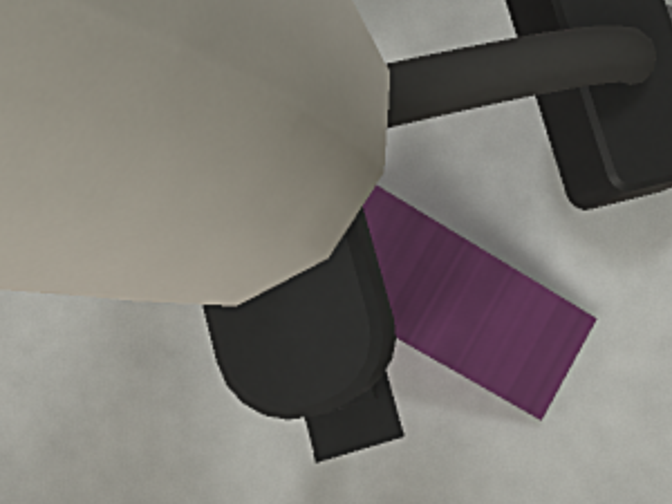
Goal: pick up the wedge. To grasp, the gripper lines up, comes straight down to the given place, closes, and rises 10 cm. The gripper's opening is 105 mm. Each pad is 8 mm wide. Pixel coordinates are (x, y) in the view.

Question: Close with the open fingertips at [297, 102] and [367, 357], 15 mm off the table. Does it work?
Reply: No
